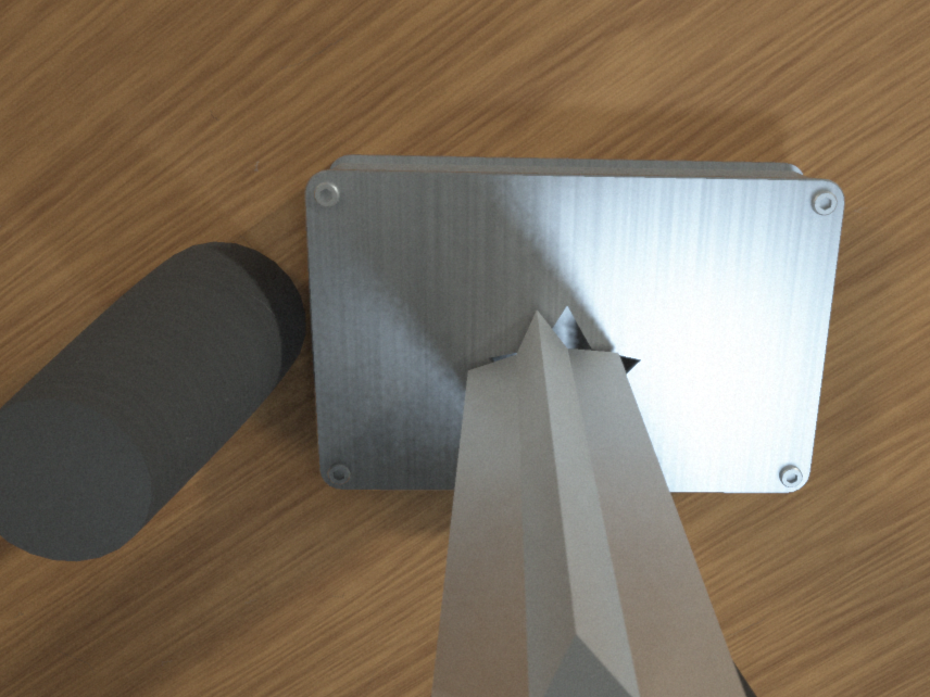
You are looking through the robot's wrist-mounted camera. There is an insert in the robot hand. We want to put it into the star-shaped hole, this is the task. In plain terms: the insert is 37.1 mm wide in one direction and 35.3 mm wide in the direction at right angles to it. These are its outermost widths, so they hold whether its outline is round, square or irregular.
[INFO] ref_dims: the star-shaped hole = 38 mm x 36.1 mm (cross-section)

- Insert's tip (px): (545, 384)
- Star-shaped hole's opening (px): (564, 382)
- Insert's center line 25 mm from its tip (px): (551, 428)
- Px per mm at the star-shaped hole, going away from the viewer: 3.7
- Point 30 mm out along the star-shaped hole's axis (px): (574, 435)
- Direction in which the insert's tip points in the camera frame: [-0.03, -0.28, 0.96]
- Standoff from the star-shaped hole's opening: 1.6 mm
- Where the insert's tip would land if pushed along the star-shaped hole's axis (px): (545, 381)
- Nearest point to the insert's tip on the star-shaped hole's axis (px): (564, 384)
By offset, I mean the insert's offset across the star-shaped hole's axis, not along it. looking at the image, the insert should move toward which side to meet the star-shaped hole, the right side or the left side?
the right side
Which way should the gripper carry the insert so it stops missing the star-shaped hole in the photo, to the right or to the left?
It should carry it to the right.
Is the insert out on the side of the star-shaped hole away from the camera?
No
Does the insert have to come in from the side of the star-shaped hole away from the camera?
No
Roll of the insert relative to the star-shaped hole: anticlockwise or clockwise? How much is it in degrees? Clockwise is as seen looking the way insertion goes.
8.0° anticlockwise
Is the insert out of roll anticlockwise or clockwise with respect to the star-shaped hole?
Anticlockwise
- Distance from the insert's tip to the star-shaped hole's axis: 4.7 mm
